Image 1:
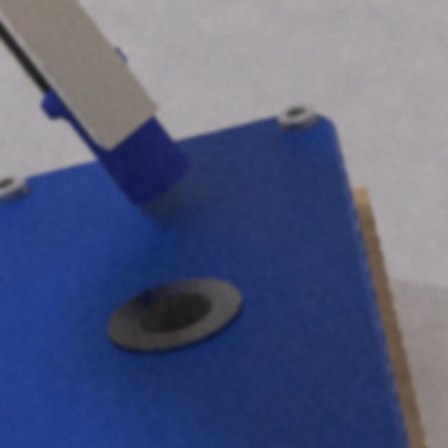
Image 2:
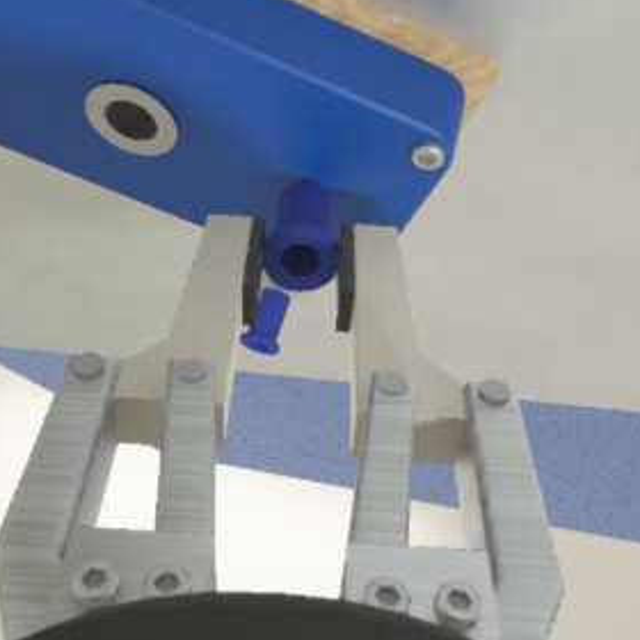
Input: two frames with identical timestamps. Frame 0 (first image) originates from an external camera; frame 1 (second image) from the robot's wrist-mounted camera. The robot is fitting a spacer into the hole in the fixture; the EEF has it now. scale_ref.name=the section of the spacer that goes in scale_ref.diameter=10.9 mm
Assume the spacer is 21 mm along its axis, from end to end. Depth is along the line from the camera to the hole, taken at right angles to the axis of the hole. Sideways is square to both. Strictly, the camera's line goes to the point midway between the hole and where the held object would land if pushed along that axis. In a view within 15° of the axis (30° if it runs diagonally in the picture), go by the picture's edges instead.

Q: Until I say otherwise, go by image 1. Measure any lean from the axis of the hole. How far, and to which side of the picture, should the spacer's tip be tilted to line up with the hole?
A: 21.0° to the left
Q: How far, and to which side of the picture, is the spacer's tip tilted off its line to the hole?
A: 21.0° to the right
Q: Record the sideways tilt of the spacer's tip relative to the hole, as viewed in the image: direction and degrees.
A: Right, 21.0°
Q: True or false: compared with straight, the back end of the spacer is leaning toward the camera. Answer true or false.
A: false
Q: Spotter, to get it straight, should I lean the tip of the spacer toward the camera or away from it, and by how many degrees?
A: Away from the camera, 7.2°
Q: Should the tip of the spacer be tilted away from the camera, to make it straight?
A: Yes
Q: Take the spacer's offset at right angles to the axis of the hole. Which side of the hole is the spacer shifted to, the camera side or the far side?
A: The far side, 38.8 mm.
